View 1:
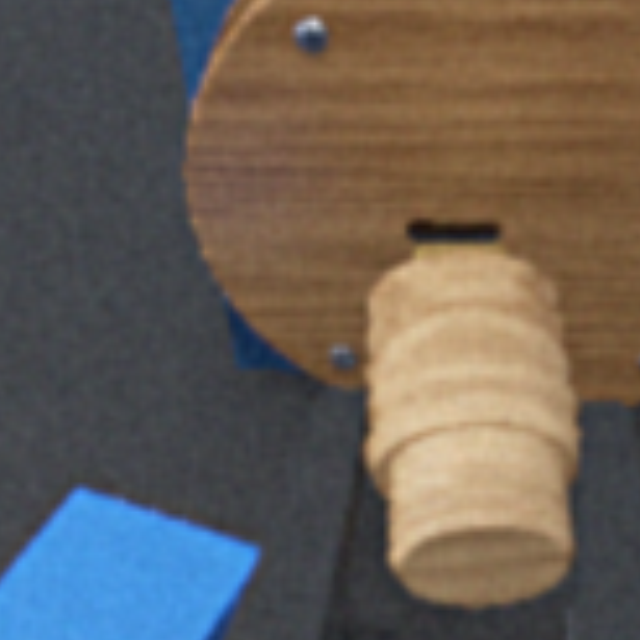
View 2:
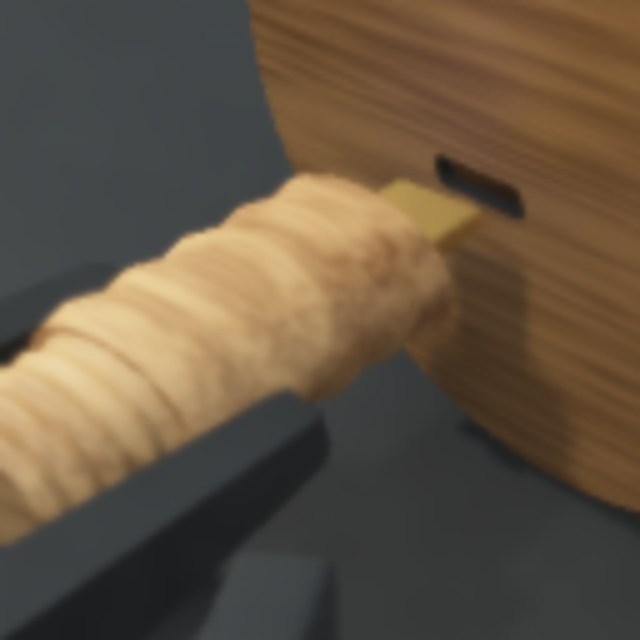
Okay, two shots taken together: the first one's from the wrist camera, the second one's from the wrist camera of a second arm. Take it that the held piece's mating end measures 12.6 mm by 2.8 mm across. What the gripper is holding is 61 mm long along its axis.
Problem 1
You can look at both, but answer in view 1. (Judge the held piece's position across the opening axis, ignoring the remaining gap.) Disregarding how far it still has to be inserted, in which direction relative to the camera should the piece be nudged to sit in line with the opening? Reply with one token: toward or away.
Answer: away
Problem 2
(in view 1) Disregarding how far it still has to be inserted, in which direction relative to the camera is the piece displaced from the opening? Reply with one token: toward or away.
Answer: toward
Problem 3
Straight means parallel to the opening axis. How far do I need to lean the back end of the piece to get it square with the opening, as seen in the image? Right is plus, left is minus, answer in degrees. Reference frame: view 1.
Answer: -4°
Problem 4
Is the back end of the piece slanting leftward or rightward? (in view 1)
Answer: It slants rightward.
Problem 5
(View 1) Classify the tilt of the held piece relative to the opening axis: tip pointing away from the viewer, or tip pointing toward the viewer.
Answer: away
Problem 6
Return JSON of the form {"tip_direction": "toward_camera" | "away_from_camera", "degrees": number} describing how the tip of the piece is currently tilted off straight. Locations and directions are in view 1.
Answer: {"tip_direction": "away_from_camera", "degrees": 5}
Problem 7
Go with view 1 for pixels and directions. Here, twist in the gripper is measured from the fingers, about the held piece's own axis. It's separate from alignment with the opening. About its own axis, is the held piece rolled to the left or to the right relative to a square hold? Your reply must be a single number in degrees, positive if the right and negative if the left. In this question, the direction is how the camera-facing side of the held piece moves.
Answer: -1
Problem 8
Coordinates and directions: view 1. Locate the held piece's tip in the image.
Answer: [459, 251]
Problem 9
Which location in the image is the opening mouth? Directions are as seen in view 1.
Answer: [454, 232]
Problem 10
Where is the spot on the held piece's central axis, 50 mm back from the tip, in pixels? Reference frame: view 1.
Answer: [478, 492]
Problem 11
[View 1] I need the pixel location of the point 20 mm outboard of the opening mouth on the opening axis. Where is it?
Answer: [448, 320]
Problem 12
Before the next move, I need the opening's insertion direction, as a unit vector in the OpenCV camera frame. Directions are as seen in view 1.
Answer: [0.01, -0.68, 0.73]
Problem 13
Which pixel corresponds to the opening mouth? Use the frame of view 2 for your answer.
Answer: [478, 187]
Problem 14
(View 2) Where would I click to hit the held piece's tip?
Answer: [441, 204]
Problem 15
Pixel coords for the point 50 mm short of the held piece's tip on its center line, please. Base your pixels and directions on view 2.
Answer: [82, 425]
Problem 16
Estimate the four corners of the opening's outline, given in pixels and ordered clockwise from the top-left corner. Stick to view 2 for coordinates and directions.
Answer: [433, 151], [522, 190], [525, 223], [438, 183]
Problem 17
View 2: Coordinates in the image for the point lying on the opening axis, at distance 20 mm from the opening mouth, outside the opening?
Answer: [350, 268]
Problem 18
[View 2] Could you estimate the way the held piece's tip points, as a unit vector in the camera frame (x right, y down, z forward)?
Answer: [0.61, -0.50, 0.61]
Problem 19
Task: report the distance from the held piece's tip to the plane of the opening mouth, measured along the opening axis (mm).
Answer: 6.9 mm
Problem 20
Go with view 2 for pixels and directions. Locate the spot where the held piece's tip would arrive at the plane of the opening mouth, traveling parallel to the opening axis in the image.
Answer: [484, 177]
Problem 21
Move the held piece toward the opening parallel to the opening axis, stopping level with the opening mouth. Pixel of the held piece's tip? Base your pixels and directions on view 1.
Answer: [461, 222]
